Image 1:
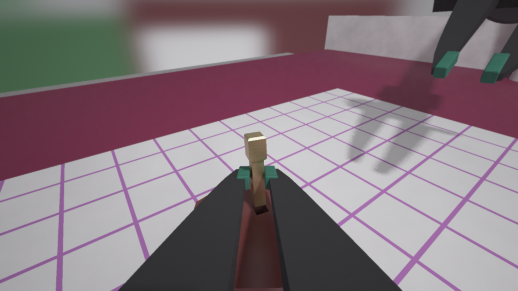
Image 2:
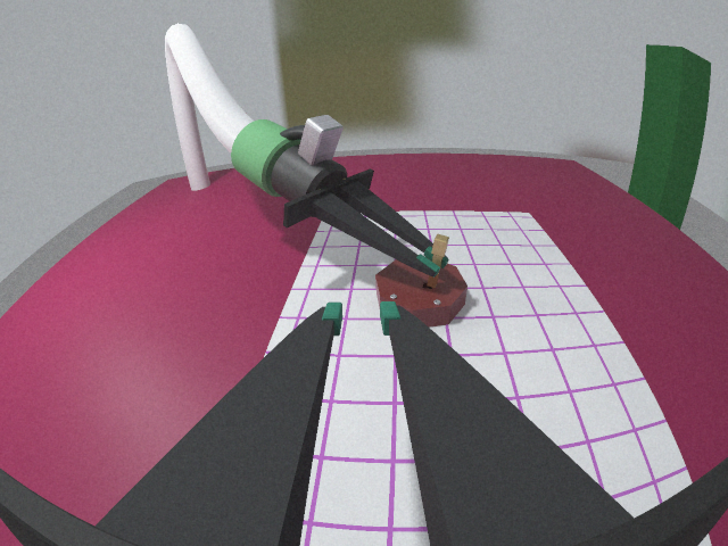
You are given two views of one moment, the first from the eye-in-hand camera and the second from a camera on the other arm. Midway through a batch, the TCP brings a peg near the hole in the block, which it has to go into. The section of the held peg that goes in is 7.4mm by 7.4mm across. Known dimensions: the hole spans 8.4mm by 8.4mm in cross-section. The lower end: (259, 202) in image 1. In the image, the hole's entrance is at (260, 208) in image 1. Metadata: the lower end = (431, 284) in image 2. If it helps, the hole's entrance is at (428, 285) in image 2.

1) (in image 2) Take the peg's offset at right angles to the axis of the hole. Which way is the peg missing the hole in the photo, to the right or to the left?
It's missing it to the right.
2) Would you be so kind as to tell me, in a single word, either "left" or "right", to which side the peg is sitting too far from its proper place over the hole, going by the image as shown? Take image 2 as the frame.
right
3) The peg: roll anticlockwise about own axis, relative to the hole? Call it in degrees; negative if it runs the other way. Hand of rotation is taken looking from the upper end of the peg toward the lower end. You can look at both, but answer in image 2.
-6
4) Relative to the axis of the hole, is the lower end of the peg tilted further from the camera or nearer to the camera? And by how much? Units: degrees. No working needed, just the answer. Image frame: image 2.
further, 1°
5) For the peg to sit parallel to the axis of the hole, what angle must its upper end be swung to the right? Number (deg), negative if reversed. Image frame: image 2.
-7
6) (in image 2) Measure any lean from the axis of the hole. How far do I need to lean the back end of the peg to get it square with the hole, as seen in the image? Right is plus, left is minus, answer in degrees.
-7°
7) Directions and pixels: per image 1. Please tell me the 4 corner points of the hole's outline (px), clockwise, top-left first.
(251, 206), (263, 202), (269, 211), (256, 215)
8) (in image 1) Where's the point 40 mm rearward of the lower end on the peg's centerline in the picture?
(255, 145)
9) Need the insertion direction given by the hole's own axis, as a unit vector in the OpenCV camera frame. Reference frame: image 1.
[0.01, 0.86, 0.51]
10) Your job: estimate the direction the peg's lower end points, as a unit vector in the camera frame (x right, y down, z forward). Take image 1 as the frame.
[0.05, 0.91, 0.40]
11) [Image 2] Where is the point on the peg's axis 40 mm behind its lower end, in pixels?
(440, 244)
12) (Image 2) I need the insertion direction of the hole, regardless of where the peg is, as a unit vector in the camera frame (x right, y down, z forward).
[0.06, 0.83, 0.55]
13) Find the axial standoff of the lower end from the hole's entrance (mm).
2.1 mm
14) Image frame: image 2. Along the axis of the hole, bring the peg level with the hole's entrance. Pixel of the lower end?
(431, 286)
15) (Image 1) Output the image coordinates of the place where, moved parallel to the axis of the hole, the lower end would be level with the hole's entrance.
(259, 204)
